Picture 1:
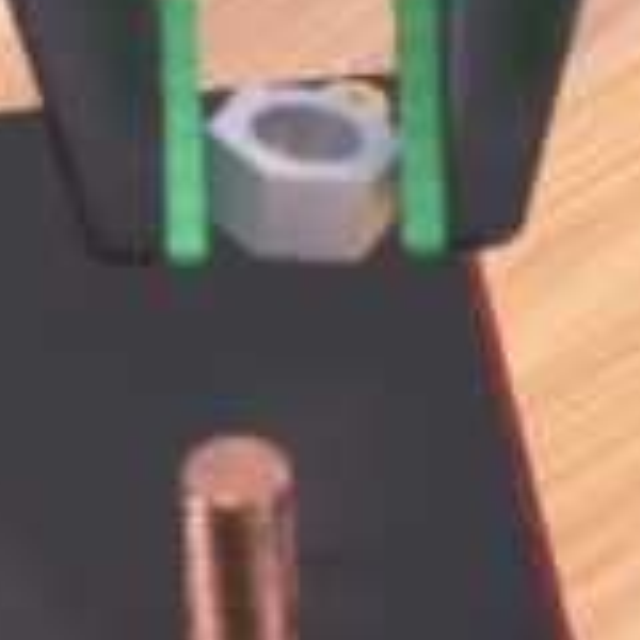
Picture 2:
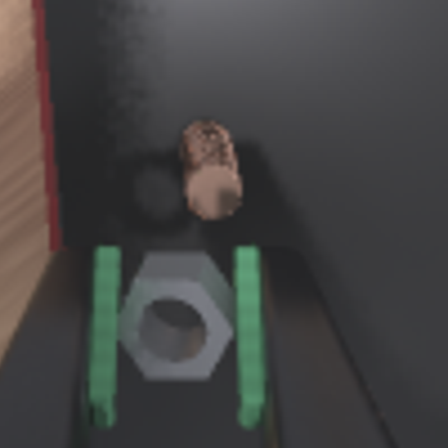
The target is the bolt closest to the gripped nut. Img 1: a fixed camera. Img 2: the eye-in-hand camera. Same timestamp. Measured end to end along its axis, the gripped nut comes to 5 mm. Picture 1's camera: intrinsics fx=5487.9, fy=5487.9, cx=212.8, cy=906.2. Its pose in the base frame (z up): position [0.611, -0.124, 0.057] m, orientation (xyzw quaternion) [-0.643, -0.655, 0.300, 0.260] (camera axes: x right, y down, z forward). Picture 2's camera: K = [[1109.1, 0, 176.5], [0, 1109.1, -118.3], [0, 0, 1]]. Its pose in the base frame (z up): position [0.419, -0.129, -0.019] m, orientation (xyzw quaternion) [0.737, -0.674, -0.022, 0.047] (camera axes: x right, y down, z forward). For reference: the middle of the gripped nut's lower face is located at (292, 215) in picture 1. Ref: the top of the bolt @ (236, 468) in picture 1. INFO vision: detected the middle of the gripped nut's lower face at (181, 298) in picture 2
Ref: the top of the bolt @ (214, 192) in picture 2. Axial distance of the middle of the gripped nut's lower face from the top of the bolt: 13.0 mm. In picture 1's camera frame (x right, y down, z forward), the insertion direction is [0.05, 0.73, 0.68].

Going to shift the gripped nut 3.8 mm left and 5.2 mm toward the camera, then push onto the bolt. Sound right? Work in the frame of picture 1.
Not yet. Swing the gripped nut's tail end 11° left and 6° toward the camera, pivoting on its leading end. Then make that move, and push it straight on.
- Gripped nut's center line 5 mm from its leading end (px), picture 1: (307, 134)
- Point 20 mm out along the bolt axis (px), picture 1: (219, 168)
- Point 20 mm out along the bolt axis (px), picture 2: (229, 279)
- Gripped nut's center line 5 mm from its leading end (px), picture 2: (172, 329)
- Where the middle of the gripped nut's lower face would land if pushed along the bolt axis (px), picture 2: (177, 240)
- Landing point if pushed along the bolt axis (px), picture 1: (301, 406)

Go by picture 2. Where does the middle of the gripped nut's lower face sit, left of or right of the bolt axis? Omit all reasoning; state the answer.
Left

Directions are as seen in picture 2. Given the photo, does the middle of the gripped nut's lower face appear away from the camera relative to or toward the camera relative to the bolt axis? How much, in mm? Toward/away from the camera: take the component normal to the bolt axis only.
4.6 mm away

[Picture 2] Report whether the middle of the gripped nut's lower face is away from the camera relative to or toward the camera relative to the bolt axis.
Away
